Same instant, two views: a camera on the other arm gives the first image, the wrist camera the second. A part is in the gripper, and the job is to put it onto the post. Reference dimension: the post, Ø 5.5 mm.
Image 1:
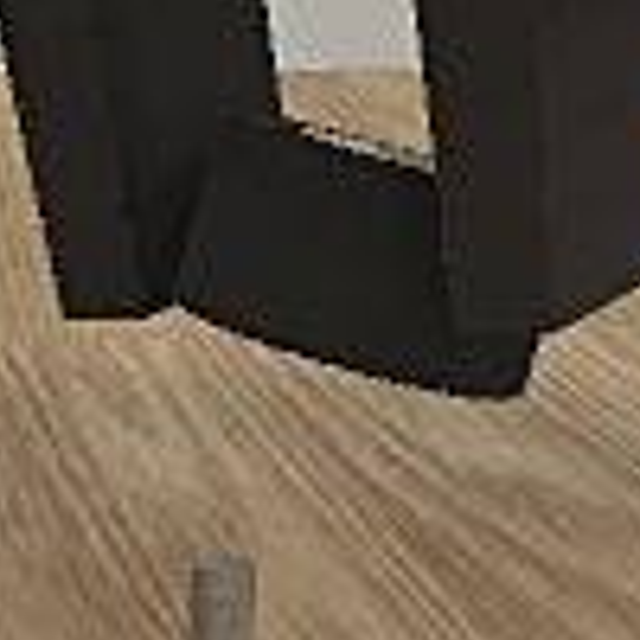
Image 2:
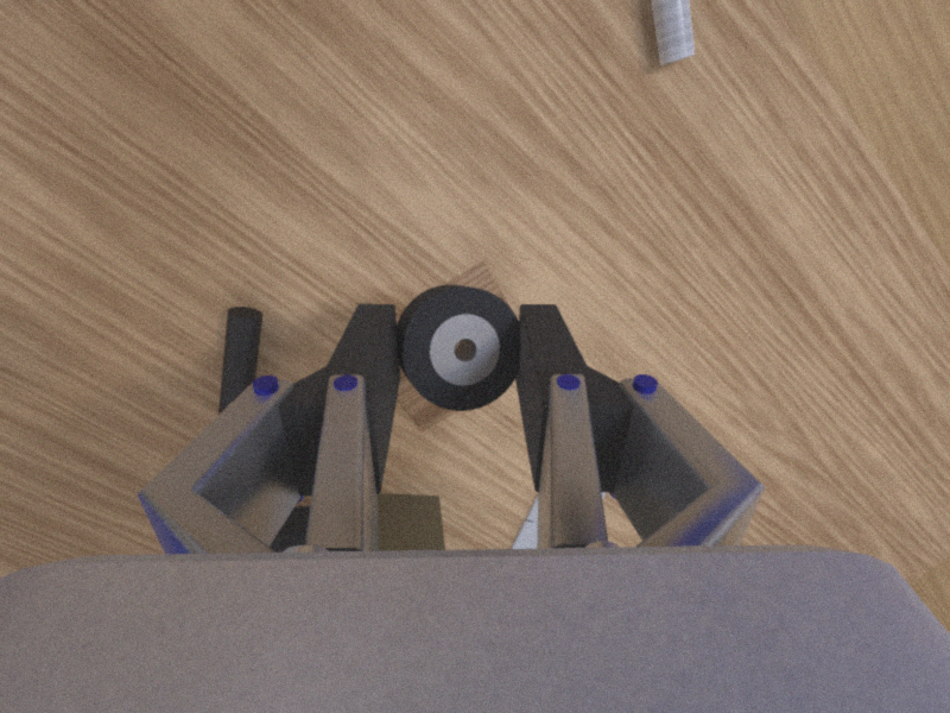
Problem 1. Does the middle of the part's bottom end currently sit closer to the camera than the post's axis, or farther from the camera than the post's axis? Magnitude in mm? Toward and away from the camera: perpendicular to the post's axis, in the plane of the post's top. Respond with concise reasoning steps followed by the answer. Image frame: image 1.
Image 1: leading end at [345, 350], post at [223, 563]
Image 2: leading end at [449, 340], post at [464, 392]
Let g be the gap along the axis, d the offset away from image 1's camera, and s the offset to the right in image 1
s ≈ 9.6 mm
In image 1 it looks 18.6 mm out along the axis: 0.97 g + 0.26 d = 18.6
In image 2 it looks -15.0 mm out along the axis: 0.47 g - 0.8 d - 0.36 s = -15.0
Solving: g = 13.2 mm, d = 22.2 mm
=> 22.2 mm farther
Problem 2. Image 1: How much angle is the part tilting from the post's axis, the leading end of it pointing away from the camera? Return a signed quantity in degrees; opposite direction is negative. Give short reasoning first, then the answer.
If it were straight, the part would be seen about 78° from end-on
It's seen about 84° from end-on
Its back end leans 84 - 78 = 6° farther from the camera, so its leading end points closer to the camera
=> -6
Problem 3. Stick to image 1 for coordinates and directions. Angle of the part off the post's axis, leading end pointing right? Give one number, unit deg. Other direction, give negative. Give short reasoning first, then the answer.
Leading end at [345, 350]
10 mm back along its center line: [379, 237]
If it were straight, that would be at [350, 235]
The difference has a component of 29.7 px right
At about 11.72 px/mm, that's 29.7 / 11.72 = 2.5 mm
Its back end leans asin(2.5 / 10) = 14° that way, so its leading end points left
=> -14
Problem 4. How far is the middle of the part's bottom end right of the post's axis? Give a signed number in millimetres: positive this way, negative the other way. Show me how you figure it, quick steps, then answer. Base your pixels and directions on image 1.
Leading end at [345, 350], post at [223, 563]
Gap along the axis ≈ 13.3 mm
Pushed straight on, it lands at [339, 499]
Its miss has a component of 113.2 px right
Scale that way ≈ 11.75 px/mm
Offset = 113.2 / 11.75 = 9.6 mm
=> 9.6
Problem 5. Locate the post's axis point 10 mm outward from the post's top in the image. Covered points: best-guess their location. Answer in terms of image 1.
[226, 444]
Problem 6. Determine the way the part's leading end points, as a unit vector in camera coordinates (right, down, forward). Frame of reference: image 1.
[-0.25, 0.92, 0.30]
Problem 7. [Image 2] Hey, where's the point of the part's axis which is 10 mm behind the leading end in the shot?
[458, 346]
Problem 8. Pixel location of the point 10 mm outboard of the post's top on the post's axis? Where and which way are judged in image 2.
[467, 407]
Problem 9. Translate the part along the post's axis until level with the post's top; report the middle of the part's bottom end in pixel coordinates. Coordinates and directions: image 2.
[446, 324]
